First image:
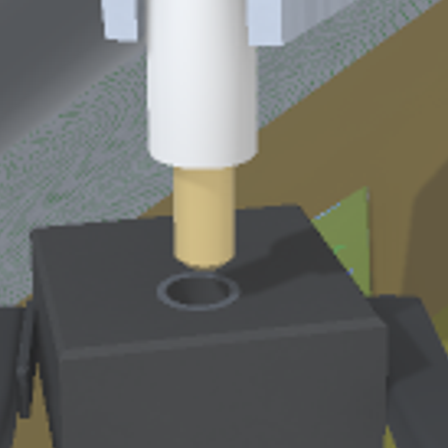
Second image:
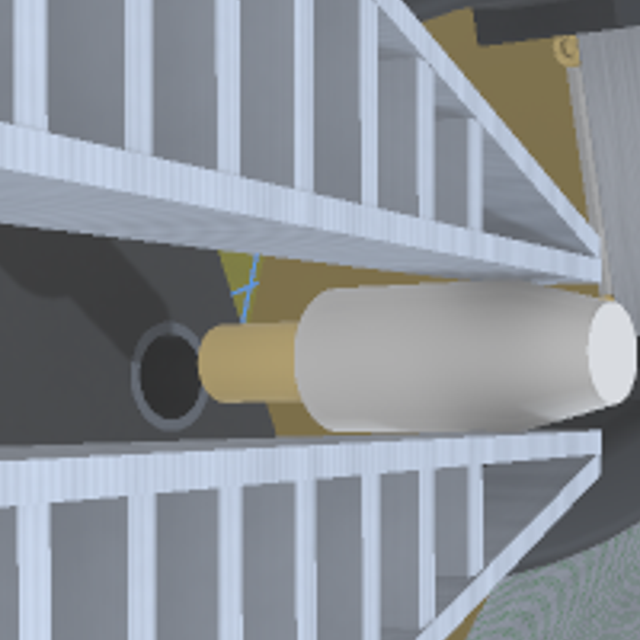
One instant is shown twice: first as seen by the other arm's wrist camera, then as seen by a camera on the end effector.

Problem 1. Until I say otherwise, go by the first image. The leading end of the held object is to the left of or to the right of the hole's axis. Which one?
right
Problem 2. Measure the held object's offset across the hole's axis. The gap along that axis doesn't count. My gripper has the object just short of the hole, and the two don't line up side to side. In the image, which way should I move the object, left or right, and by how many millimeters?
Left, 0.6 mm
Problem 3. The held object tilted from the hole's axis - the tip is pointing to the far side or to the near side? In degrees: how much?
0 degrees
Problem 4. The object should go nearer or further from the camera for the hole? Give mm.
Further, 1.0 mm.
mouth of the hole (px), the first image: [198, 291]
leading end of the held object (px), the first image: [204, 261]
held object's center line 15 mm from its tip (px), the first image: [202, 107]
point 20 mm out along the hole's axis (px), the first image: [195, 88]
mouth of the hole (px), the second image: [170, 376]
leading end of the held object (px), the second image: [216, 364]
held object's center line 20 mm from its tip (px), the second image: [451, 357]
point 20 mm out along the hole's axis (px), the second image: [399, 371]
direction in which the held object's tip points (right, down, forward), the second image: [-0.89, 0.00, 0.46]
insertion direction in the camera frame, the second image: [-0.89, 0.00, 0.46]
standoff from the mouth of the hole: 0.0035 m
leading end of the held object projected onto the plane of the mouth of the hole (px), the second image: [178, 365]
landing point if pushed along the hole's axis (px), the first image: [205, 295]
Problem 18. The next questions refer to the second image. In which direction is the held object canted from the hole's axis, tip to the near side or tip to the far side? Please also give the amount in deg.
0 degrees
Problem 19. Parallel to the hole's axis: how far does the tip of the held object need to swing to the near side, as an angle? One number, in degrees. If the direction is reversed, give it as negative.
0
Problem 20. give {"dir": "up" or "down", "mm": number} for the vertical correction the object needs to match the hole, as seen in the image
{"dir": "down", "mm": 0.8}
